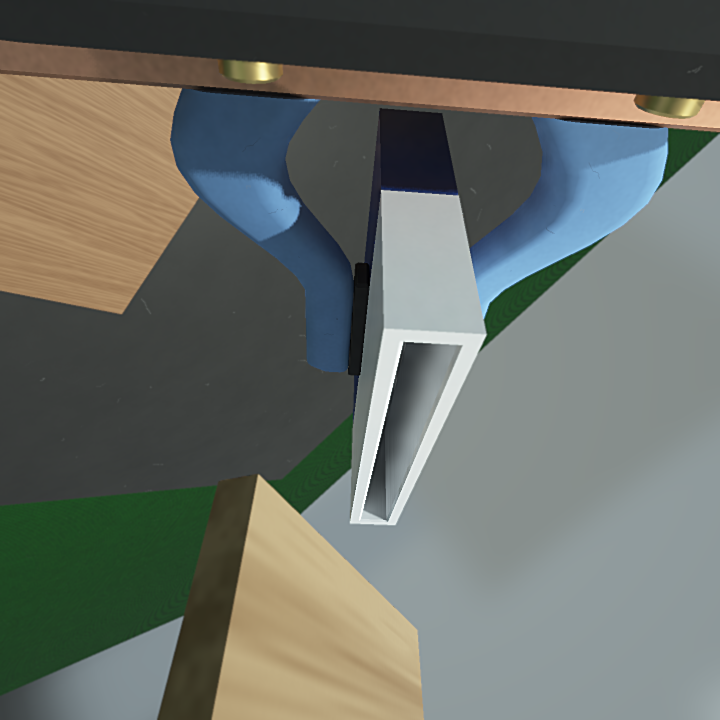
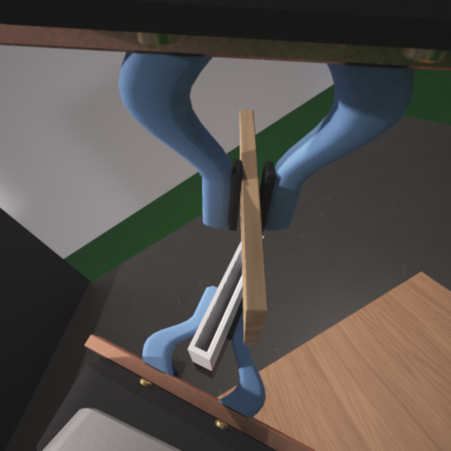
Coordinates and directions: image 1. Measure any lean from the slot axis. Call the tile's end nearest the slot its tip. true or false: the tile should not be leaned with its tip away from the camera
true

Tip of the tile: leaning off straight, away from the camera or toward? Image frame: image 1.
Away

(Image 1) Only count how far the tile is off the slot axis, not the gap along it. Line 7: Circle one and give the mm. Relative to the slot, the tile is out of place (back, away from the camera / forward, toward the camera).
Back, away from the camera, 2.2 mm

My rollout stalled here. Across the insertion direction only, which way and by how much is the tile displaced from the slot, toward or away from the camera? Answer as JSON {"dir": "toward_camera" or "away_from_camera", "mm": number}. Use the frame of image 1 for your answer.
{"dir": "away_from_camera", "mm": 2.2}

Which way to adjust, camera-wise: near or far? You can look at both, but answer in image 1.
Near.

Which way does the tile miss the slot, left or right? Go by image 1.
left

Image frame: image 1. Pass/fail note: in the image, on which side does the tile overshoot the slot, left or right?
Left
